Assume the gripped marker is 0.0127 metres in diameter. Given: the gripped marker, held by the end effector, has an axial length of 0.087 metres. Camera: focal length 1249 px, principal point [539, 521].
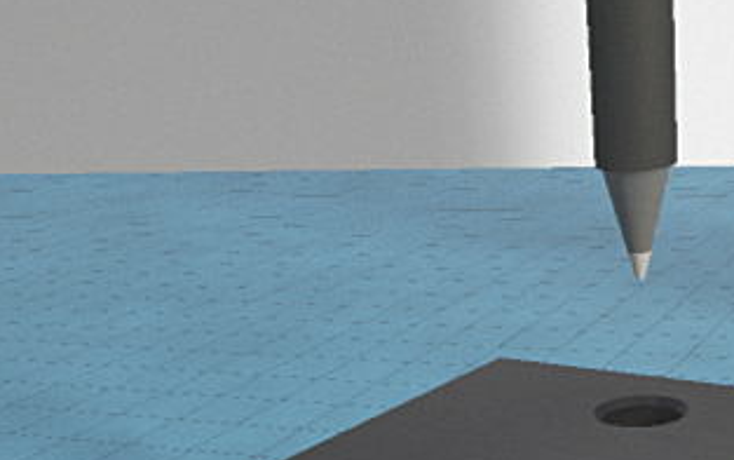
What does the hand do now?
Swing the gripped marker's top 3° away from the viewer, pivoting on its lower end. Shift the gripped marker 0.7 mm to the left and 1.0 mm away from the viewer. Then guide it straight in.
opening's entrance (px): [641, 410]
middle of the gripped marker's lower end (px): [640, 278]
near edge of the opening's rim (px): [641, 424]
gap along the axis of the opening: 22.4 mm
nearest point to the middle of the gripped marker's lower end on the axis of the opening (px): [635, 277]
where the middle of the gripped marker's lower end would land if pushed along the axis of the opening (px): [645, 412]
